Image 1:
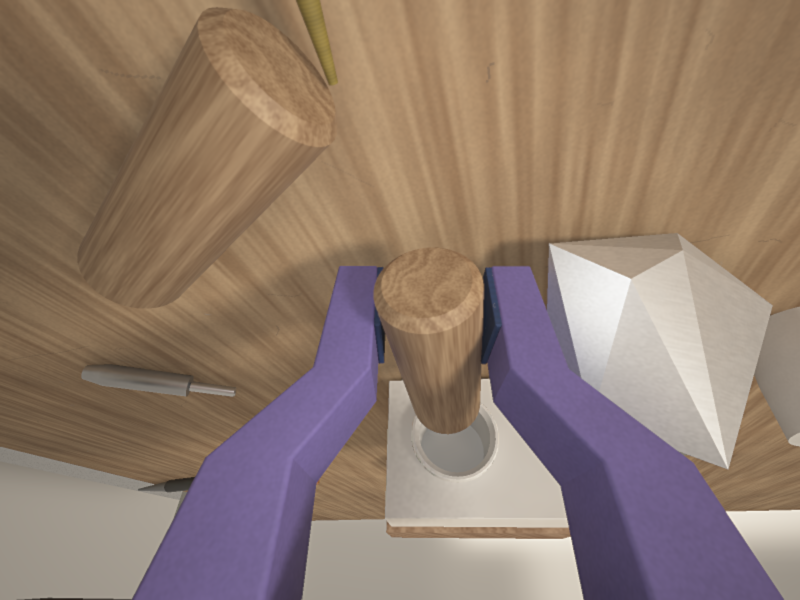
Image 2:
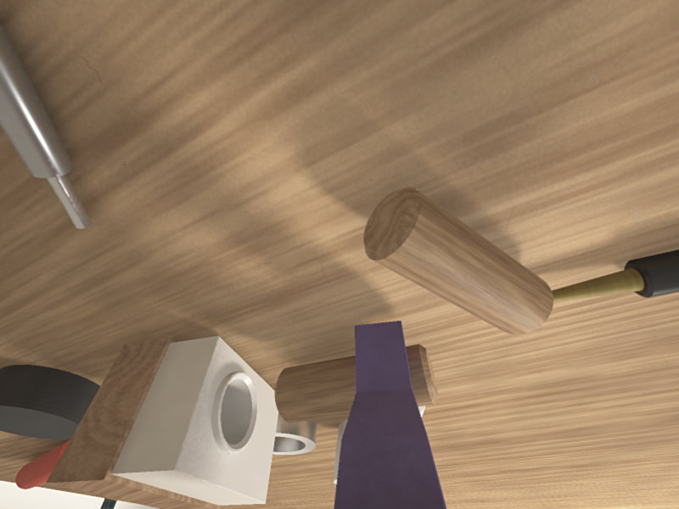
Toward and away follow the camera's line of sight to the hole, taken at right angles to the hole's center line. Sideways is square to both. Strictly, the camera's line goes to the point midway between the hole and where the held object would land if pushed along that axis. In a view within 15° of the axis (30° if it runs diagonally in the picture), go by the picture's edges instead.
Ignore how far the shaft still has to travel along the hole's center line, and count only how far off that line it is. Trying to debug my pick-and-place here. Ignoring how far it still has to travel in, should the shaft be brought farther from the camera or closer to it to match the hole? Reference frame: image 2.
Farther
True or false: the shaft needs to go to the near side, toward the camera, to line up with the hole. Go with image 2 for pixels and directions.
False
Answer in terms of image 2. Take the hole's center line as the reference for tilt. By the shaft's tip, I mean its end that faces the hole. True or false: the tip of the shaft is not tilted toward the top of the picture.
True
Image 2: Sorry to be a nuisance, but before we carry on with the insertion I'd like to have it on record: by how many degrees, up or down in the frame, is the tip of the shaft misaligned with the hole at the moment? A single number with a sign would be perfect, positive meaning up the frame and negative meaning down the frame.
-2°
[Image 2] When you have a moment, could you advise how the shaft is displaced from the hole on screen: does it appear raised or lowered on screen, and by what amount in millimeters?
Raised, 4.0 mm
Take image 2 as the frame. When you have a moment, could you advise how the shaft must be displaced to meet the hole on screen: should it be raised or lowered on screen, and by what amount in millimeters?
Lowered, 4.0 mm
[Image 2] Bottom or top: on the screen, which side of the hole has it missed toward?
top
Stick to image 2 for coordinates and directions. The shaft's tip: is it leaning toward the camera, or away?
away
